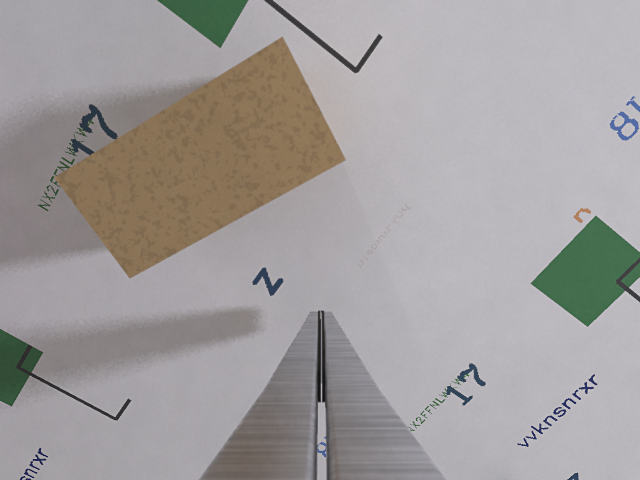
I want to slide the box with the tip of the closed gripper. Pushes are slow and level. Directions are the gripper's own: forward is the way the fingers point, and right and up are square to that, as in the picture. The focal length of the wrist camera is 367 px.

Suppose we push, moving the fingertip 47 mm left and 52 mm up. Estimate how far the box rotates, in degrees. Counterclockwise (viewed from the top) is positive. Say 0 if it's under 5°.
-38
